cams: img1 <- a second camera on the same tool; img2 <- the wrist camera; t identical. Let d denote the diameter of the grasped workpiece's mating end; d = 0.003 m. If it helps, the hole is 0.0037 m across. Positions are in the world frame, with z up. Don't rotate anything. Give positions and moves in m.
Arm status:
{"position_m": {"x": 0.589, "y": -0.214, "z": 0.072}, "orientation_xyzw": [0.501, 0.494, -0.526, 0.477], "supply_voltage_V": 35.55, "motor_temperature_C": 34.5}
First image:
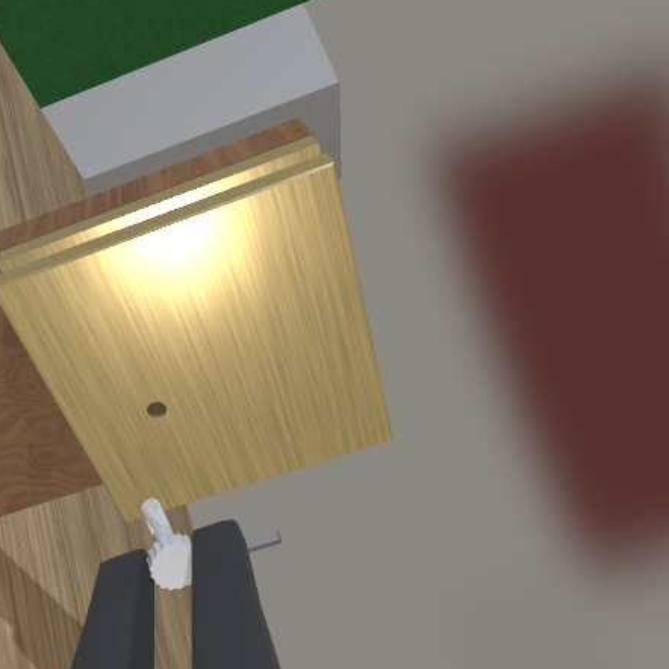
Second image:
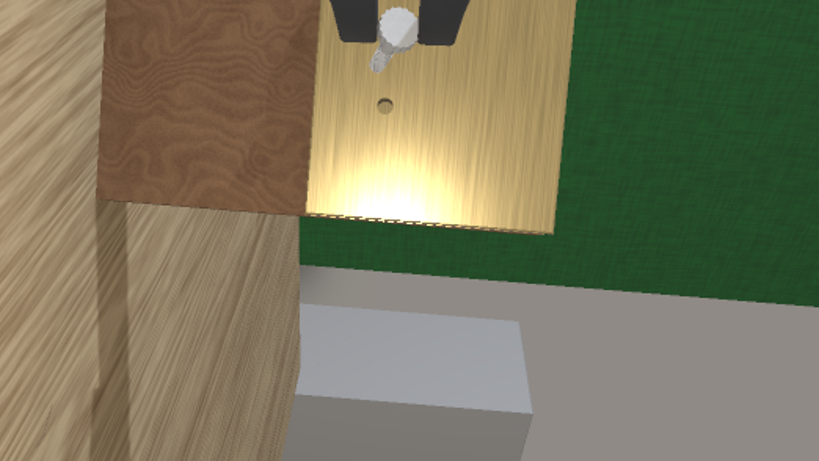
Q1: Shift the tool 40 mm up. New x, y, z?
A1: {"x": 0.589, "y": -0.214, "z": 0.112}
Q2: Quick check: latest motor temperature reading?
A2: 34.5 C
